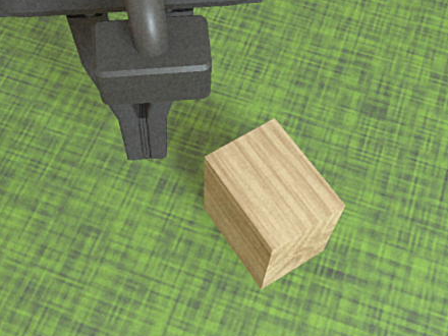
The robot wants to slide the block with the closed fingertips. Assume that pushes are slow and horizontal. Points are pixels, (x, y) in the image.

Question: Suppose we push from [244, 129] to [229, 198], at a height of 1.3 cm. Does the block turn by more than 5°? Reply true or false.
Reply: true
